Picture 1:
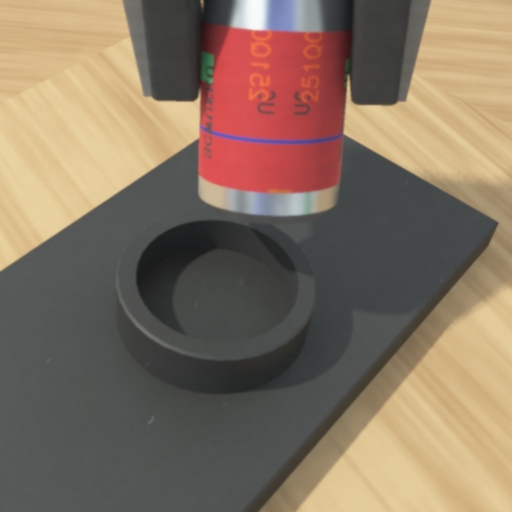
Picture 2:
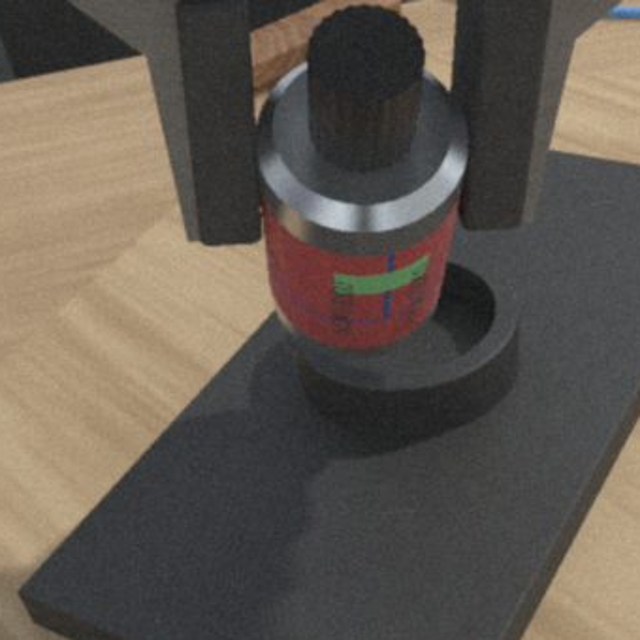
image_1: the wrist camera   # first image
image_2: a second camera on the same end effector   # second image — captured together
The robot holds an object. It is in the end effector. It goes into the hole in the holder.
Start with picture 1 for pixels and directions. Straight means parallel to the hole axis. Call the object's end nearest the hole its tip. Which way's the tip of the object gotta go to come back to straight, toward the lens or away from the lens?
Away
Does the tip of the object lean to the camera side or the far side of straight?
It leans to the camera side, by 27°.
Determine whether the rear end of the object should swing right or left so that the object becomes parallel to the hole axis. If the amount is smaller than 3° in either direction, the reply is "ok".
right
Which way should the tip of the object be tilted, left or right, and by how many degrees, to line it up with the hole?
Left, 6 degrees
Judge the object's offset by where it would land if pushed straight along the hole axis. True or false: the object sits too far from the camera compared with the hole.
True
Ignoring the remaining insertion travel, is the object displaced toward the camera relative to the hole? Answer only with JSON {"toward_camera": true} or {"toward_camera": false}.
{"toward_camera": false}
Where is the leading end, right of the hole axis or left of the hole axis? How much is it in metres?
0.0064 m right
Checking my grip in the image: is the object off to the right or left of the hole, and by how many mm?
Right, 6.4 mm
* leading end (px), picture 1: (267, 206)
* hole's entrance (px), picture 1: (218, 277)
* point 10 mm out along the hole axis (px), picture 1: (223, 236)
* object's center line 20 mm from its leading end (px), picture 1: (273, 85)
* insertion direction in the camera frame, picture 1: [-0.14, 0.67, 0.73]
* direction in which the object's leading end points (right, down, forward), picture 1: [-0.05, 0.94, 0.34]
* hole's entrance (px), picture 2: (403, 311)
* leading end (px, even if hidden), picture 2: (354, 288)
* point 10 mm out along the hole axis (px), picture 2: (397, 256)
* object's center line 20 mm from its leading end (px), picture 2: (358, 210)
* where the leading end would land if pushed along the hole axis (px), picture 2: (363, 348)
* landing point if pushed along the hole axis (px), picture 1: (259, 251)
